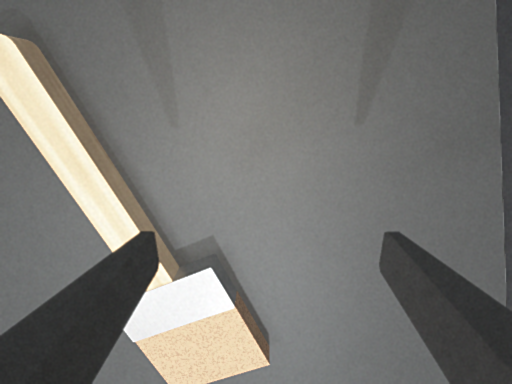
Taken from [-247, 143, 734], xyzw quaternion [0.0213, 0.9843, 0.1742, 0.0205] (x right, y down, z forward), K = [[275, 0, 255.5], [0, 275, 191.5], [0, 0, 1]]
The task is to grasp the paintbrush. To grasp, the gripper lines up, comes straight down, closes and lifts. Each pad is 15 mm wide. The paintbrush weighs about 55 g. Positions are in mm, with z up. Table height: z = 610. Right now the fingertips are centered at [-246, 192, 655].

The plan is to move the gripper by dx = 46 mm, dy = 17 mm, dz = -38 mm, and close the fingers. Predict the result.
It's held firmly, and lifts cleanly.

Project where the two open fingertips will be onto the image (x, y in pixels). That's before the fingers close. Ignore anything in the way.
[100, 239] and [249, 240]

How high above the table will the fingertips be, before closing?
7 mm
